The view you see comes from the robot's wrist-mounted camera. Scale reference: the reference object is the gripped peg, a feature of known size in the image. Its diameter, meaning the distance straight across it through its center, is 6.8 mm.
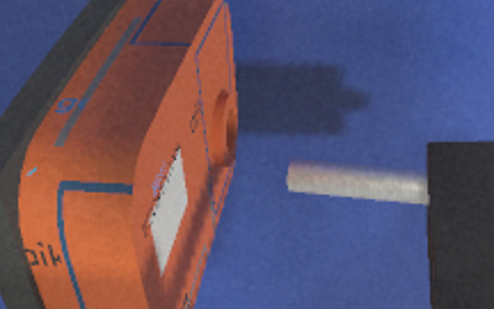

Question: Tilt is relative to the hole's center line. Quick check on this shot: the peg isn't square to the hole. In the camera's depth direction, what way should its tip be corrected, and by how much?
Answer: Toward the camera, 8.0°
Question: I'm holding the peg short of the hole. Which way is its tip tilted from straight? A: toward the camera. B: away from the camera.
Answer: B
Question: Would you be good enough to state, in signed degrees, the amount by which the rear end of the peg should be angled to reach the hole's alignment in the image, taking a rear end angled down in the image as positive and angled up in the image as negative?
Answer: -2.5°
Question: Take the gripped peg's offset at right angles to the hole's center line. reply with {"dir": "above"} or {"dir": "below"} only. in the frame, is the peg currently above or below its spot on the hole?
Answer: {"dir": "below"}
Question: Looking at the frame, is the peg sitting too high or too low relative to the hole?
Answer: Too low
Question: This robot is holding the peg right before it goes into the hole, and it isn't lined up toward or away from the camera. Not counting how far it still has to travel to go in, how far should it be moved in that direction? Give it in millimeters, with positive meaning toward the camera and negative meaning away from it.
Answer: +9.0 mm
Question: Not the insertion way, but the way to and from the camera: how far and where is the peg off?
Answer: 9.0 mm too far from the camera
